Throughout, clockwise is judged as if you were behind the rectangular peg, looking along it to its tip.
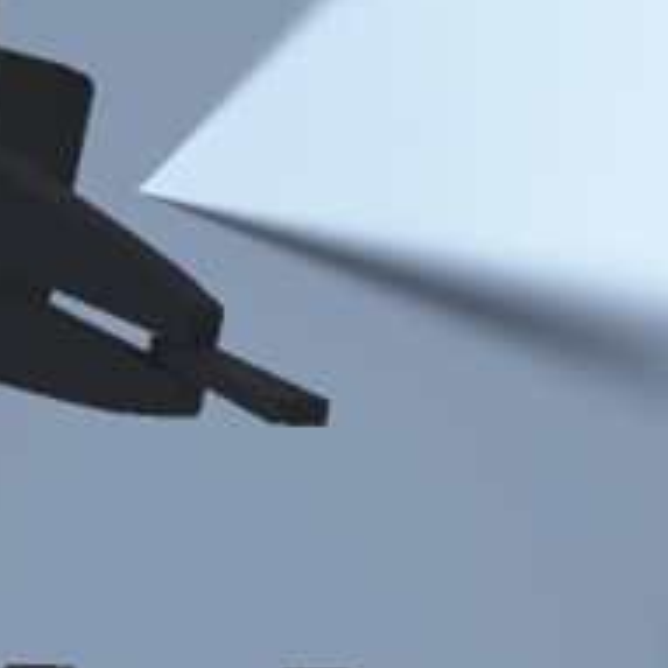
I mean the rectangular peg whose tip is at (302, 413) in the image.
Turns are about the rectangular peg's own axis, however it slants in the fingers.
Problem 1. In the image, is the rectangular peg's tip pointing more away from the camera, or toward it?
Toward
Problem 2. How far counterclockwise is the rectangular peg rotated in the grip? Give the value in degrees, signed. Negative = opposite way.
-7.0
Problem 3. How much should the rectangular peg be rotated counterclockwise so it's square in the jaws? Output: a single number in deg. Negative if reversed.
7.0
